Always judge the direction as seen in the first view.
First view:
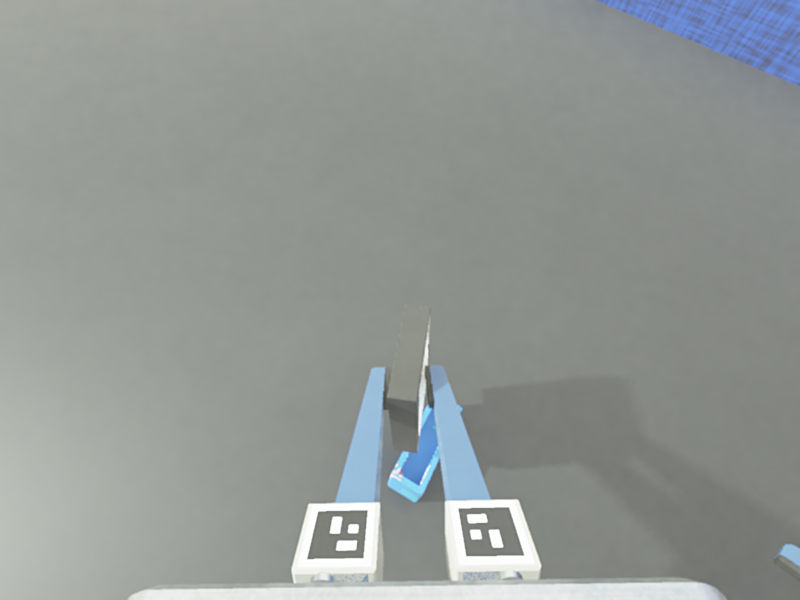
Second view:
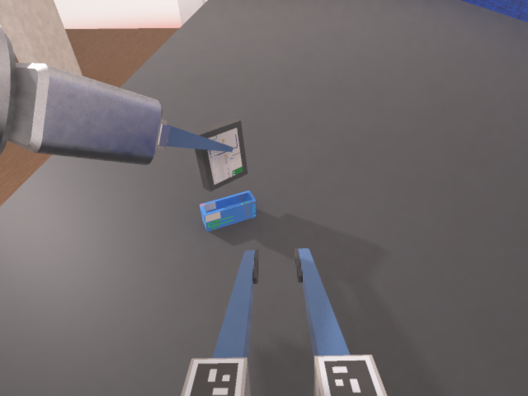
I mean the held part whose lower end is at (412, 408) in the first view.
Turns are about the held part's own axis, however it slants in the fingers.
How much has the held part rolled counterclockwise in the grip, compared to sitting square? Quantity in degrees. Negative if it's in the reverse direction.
-10

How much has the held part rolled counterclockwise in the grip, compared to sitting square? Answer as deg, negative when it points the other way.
-10
